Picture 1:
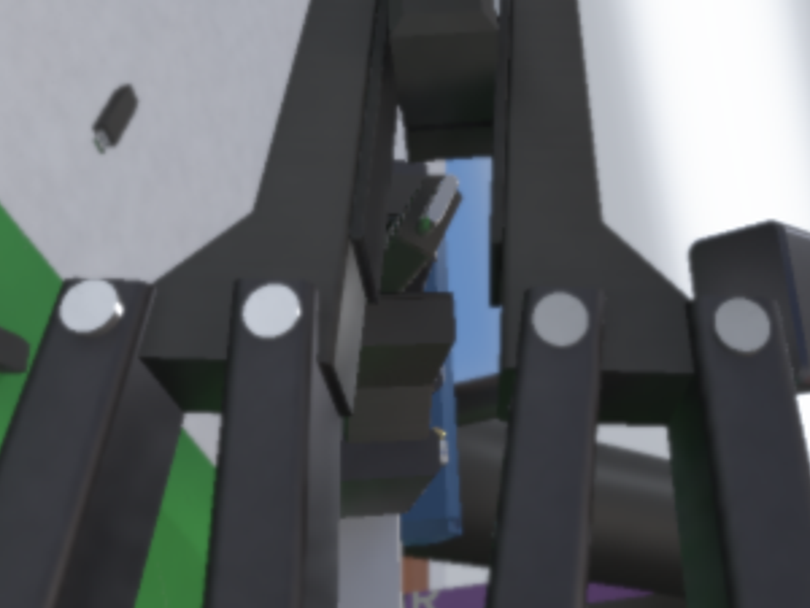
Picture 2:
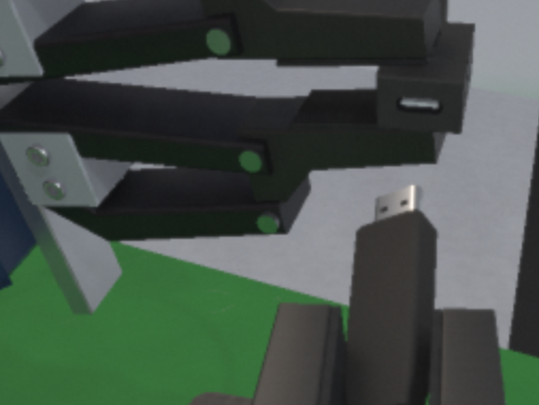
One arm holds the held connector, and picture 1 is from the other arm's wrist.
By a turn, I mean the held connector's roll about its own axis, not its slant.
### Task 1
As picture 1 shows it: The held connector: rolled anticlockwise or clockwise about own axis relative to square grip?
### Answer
Clockwise
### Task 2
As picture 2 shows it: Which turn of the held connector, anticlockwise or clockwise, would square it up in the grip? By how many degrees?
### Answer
Clockwise, 28 degrees
